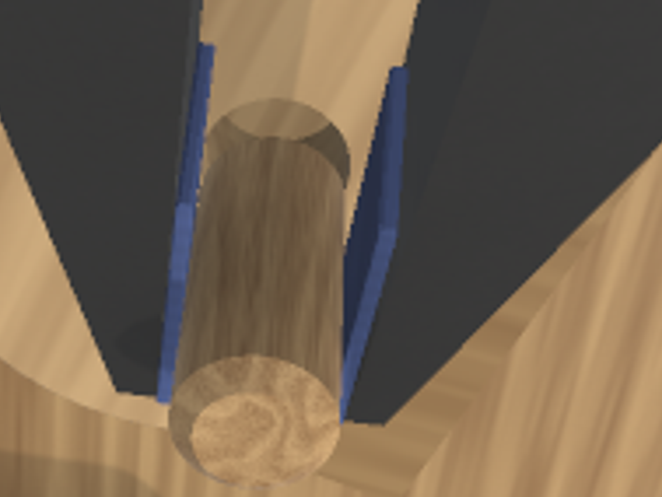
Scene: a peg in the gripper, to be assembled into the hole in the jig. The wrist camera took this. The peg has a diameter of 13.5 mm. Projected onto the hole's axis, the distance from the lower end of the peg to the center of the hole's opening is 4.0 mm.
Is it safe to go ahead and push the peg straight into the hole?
Yes. It's lined up and straight, so guide it straight in.
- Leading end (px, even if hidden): [272, 190]
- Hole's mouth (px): [274, 167]
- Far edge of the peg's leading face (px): [269, 234]
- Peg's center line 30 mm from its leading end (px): [256, 390]
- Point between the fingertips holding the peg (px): [256, 339]
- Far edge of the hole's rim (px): [269, 231]
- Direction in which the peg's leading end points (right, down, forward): [0.10, -0.69, 0.71]
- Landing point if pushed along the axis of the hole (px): [274, 167]
